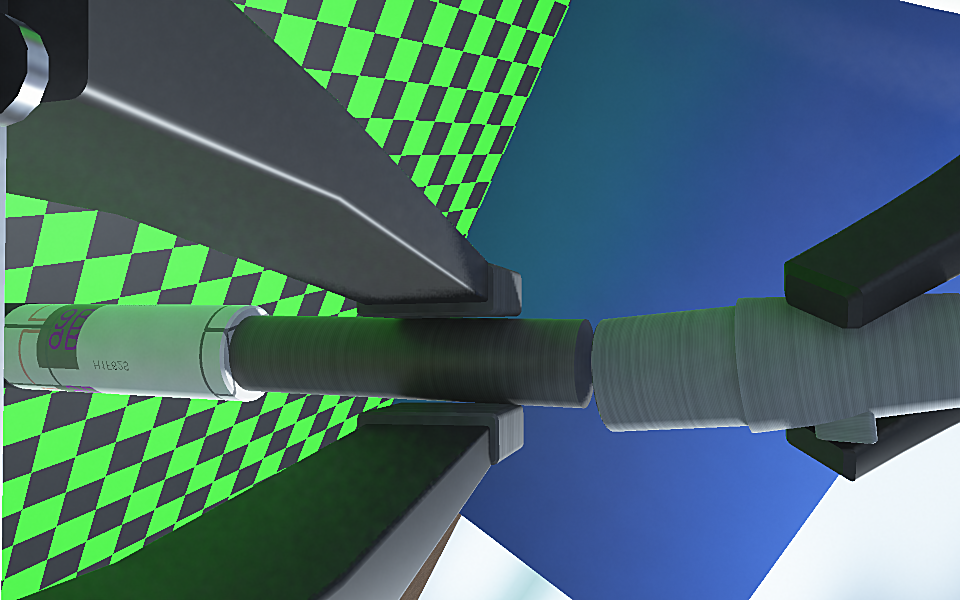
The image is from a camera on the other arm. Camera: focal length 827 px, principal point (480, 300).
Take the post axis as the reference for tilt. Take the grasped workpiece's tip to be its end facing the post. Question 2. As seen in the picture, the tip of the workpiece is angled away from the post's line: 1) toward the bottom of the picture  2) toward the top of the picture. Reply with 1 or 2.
1

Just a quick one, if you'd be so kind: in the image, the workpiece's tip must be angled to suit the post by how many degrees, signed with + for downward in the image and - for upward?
-6°

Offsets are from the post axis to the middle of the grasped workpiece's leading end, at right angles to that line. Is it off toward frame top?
No

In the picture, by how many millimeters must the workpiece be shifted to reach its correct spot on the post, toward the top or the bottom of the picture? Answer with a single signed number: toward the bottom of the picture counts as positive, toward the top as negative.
-2.0 mm

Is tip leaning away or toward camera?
away

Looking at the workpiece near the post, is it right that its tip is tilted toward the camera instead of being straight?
No

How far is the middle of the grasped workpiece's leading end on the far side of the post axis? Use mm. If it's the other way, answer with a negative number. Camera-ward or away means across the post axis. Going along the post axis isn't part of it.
4.9

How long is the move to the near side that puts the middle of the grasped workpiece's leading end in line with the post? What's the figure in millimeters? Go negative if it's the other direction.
4.9

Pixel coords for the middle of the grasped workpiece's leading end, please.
(608, 375)

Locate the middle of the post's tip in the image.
(585, 363)

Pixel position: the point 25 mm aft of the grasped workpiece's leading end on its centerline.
(749, 364)

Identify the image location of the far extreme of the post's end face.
(595, 364)

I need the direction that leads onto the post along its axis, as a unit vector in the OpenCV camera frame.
[-0.93, 0.00, 0.36]

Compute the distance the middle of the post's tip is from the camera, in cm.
15.0 cm

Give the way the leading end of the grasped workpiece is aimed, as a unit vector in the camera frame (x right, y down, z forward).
[-0.90, 0.11, 0.42]

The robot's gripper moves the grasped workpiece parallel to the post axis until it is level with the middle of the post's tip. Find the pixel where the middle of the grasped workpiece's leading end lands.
(591, 374)
